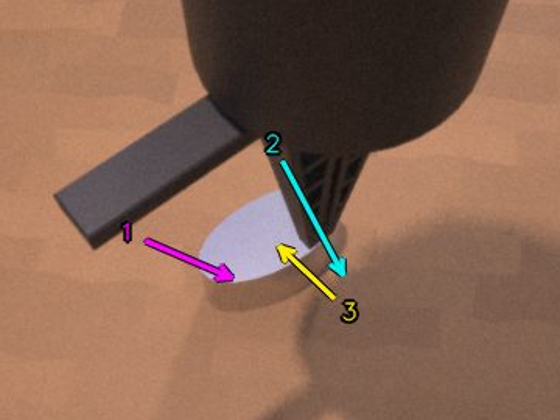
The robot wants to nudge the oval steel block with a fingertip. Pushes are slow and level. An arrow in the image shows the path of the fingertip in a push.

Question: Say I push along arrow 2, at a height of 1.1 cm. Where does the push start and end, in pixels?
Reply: From (283, 162) to (342, 273)

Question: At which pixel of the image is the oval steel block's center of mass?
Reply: (271, 249)

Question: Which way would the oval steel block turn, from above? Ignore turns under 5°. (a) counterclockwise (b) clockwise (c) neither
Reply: b
